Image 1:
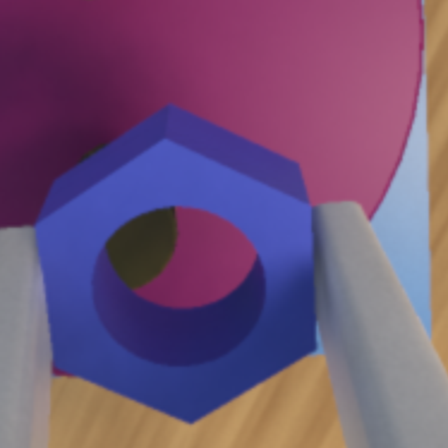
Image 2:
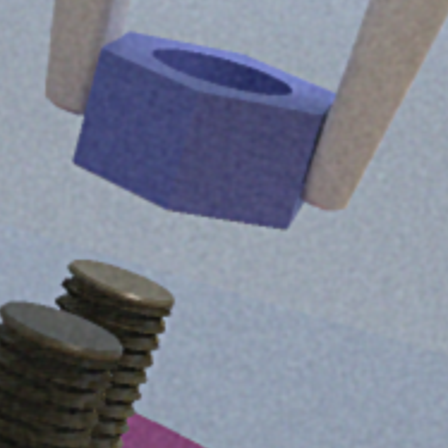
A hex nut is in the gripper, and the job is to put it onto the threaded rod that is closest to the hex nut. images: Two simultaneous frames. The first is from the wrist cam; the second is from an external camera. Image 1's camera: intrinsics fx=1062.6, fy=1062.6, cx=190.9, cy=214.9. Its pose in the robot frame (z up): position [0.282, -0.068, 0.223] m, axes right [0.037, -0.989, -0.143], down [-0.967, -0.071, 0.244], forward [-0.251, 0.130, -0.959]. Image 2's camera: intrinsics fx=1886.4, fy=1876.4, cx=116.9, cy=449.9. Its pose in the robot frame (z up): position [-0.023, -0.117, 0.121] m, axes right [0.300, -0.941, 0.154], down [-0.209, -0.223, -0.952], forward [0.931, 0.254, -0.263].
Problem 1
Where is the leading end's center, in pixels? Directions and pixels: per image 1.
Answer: (181, 237)

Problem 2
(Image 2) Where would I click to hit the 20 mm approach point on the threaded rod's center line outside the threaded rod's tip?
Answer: (107, 198)

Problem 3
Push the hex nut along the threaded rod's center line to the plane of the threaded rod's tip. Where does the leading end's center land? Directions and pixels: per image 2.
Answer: (131, 343)

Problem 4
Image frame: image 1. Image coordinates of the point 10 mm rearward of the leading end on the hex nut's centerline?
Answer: (180, 266)

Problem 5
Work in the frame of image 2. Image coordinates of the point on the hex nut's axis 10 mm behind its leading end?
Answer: (209, 118)

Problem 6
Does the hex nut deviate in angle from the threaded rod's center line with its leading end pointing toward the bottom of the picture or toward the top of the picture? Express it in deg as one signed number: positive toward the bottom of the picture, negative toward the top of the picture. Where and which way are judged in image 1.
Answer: -6

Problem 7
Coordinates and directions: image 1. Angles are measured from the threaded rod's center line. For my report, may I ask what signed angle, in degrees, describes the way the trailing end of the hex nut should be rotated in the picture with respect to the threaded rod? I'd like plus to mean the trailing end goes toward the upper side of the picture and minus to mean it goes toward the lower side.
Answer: +6°

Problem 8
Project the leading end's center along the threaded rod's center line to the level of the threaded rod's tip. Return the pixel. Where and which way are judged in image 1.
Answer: (176, 196)

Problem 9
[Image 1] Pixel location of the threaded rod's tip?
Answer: (116, 235)

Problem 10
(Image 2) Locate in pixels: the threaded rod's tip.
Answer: (62, 325)

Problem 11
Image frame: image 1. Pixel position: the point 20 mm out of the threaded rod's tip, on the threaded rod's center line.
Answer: (112, 271)

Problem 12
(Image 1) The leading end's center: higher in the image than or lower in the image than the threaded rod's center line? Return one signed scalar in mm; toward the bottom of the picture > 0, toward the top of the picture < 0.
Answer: -6.2

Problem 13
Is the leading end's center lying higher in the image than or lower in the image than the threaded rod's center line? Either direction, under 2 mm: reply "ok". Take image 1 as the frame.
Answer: Higher

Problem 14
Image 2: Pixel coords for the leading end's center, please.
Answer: (190, 184)

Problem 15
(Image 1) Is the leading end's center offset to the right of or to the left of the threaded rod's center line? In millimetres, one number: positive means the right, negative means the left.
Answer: 9.5

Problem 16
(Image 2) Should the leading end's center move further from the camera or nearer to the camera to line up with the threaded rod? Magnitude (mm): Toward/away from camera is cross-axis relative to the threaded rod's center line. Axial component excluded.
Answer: Nearer, 4.1 mm

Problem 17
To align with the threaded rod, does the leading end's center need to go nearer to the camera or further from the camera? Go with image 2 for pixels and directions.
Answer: Nearer

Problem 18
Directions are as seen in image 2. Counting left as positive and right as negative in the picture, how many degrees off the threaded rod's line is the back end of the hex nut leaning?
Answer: 5°

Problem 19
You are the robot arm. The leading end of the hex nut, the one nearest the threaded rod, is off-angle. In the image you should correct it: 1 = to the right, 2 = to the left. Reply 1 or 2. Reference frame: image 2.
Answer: 2
